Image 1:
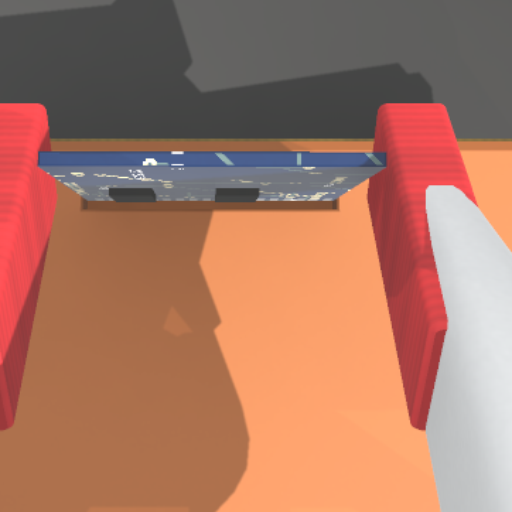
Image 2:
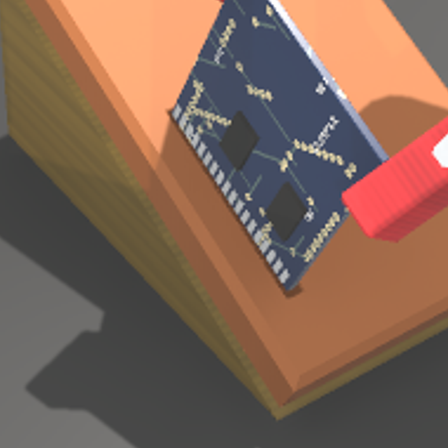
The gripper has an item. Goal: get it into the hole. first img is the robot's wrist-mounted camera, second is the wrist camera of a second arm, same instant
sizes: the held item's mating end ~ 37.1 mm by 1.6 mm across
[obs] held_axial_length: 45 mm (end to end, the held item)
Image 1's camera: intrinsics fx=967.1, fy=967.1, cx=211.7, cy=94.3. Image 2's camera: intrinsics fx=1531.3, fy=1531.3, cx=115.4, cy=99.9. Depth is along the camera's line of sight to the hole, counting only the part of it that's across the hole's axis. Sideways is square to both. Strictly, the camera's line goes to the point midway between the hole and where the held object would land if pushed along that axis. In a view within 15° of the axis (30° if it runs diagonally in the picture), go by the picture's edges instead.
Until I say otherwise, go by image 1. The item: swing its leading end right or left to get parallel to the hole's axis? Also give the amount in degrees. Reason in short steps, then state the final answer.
Leading end at [210, 195]
30 mm back along its center line: [211, 174]
If it were straight, that would be at [210, 174]
The difference has a component of 0.9 px right
At about 8.25 px/mm, that's 0.9 / 8.25 = 0.1 mm
Its tail end leans asin(0.1 / 30) = 0° that way
Final answer: 0°
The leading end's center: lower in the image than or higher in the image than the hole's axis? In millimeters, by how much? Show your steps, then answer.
Leading end at [210, 195], hole at [210, 198]
Gap along the axis ≈ 0.2 mm
Pushed straight in, it lands at [210, 195]
Its miss has a component of 3.2 px up in the image
Scale that way ≈ 6.6 px/mm
Offset = 3.2 / 6.6 = 0.5 mm
Final answer: Higher, 0.5 mm
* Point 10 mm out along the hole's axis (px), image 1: [210, 193]
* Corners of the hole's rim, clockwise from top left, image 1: [82, 188], [337, 188], [337, 209], [82, 209]
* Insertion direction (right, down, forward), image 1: [0.00, 0.19, 0.98]
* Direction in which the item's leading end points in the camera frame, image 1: [-0.01, 0.19, 0.98]
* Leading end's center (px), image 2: [231, 198]
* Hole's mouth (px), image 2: [233, 198]
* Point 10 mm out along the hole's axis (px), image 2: [250, 171]
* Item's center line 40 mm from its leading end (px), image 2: [304, 75]
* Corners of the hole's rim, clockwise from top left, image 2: [167, 111], [182, 104], [302, 290], [287, 297]
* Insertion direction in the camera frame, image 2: [-0.21, 0.50, 0.84]
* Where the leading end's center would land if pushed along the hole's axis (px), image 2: [230, 199]
